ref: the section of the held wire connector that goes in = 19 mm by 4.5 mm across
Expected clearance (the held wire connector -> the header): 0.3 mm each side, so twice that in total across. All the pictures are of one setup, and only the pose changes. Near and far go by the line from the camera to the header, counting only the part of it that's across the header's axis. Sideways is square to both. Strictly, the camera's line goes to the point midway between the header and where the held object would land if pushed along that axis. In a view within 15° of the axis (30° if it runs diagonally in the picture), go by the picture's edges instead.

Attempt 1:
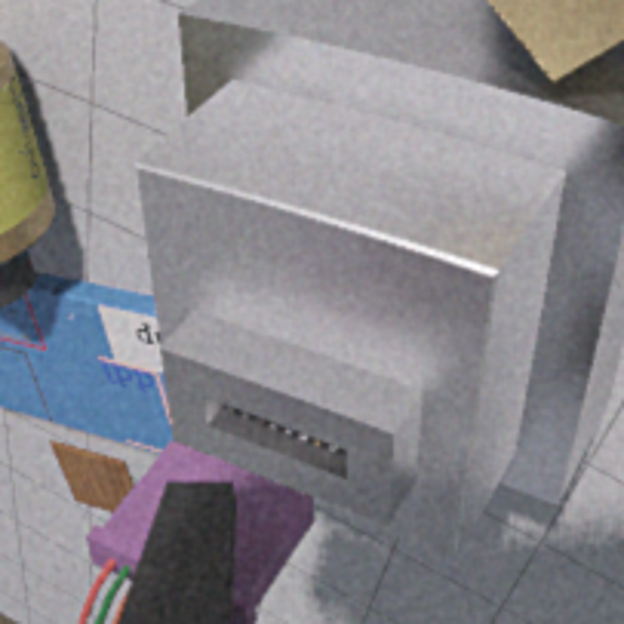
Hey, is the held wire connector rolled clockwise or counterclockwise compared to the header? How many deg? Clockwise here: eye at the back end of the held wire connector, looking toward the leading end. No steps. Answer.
0.0 degrees
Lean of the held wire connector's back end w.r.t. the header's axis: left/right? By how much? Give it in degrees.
0.0 degrees
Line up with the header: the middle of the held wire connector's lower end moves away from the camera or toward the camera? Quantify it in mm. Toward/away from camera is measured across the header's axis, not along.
0 mm

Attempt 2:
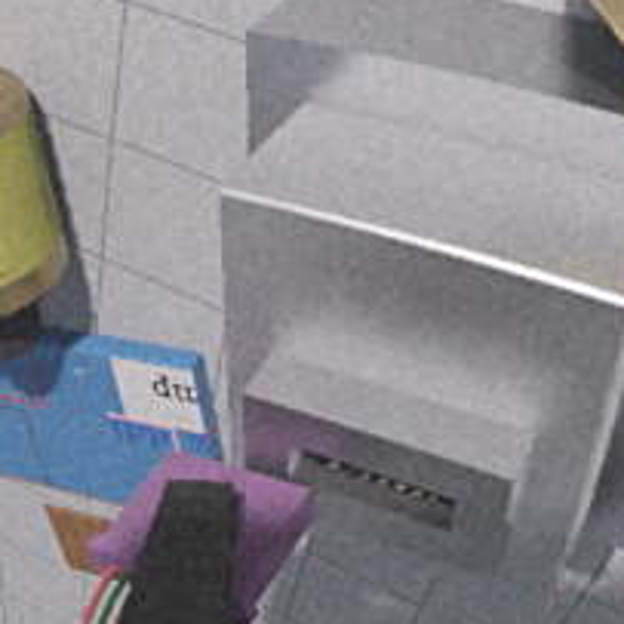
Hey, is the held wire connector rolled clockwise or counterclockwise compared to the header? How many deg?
8.4 degrees counterclockwise
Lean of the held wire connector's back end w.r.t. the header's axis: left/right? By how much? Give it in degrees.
2.3 degrees left
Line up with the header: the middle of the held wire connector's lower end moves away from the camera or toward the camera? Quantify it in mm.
10 mm toward

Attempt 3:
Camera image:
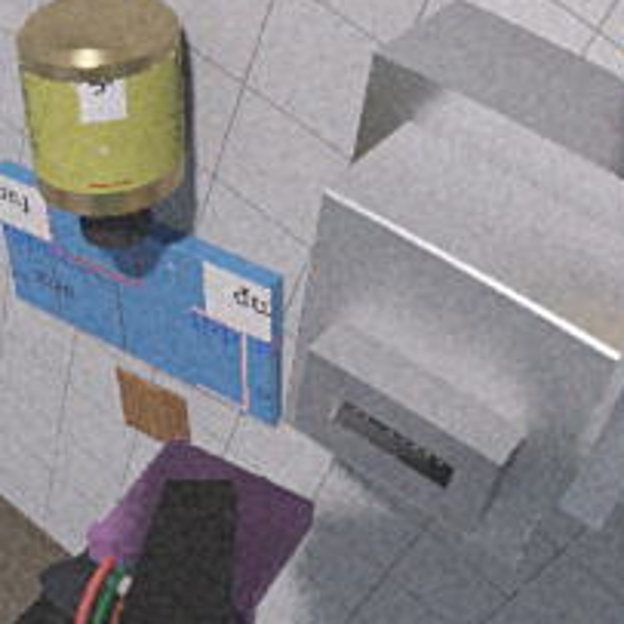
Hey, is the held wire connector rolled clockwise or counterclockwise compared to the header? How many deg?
3.5 degrees counterclockwise
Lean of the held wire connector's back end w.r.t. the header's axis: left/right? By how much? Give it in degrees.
6.3 degrees right
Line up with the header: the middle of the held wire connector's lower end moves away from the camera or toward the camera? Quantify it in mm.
12 mm away

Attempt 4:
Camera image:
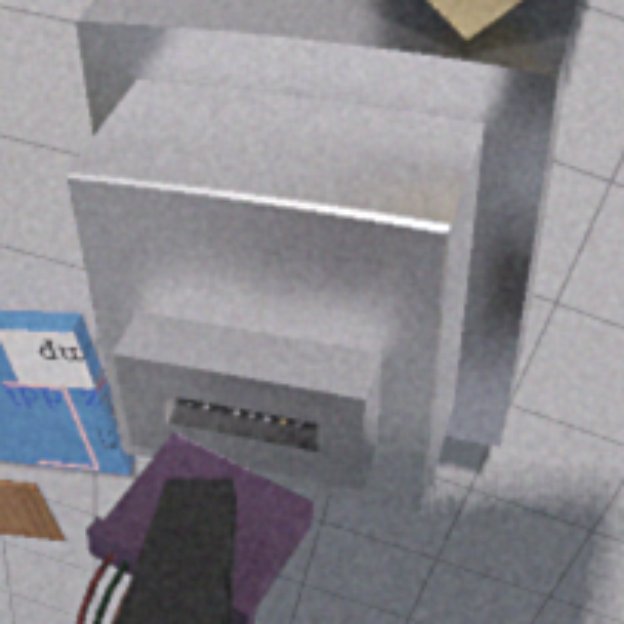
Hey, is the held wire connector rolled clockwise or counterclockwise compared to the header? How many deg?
7.9 degrees clockwise
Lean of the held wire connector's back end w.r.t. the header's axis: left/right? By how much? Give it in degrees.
11.9 degrees left
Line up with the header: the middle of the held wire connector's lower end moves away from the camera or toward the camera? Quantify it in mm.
1 mm away

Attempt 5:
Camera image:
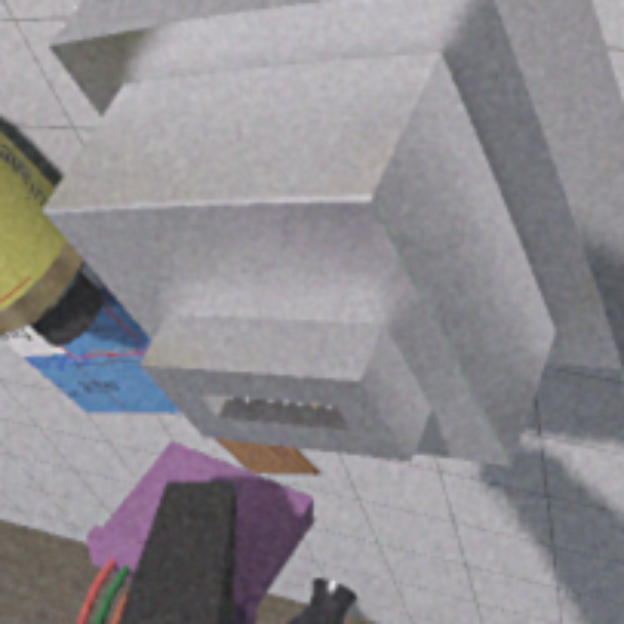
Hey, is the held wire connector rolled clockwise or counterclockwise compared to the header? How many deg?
18.3 degrees clockwise
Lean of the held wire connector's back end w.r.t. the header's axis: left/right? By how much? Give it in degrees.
10.6 degrees left
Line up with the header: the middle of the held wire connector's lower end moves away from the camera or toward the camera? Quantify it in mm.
0 mm

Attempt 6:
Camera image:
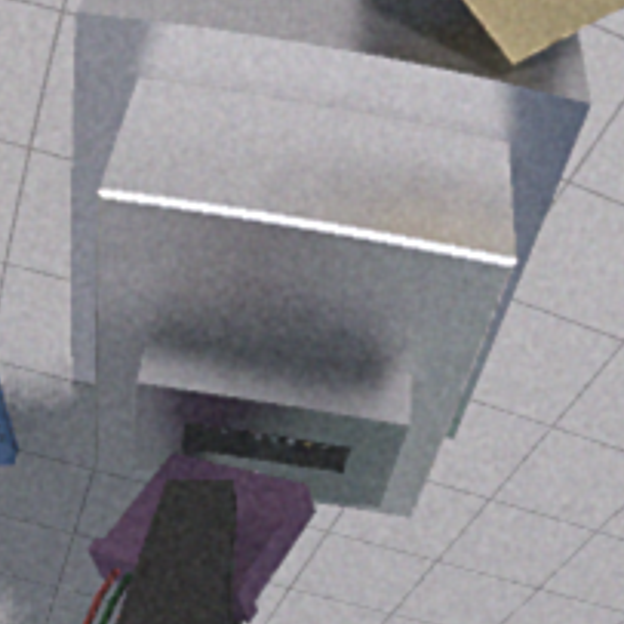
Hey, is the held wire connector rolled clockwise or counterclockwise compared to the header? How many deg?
23.1 degrees counterclockwise
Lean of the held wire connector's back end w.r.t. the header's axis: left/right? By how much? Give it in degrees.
23.6 degrees left
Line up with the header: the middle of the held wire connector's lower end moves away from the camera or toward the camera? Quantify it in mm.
2 mm toward

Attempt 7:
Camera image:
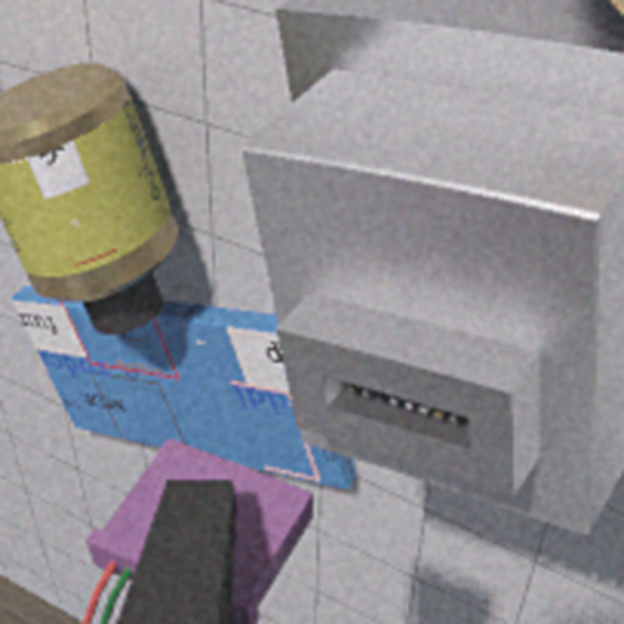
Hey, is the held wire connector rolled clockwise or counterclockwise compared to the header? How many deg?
8.7 degrees clockwise
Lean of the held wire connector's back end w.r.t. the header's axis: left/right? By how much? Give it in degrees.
4.8 degrees right
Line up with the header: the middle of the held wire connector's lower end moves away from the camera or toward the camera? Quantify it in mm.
6 mm toward

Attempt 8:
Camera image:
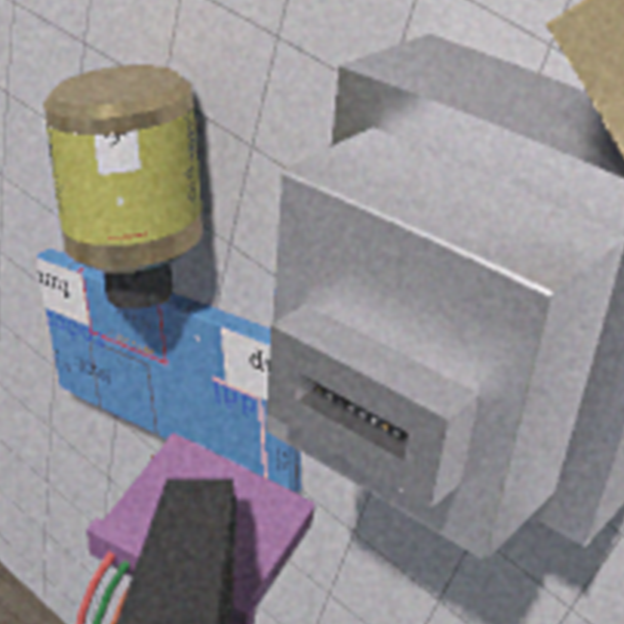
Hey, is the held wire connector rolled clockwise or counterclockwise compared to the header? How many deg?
7.3 degrees clockwise
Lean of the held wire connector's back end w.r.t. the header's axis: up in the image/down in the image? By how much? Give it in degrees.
14.0 degrees down
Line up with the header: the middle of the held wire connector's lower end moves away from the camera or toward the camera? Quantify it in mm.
14 mm away
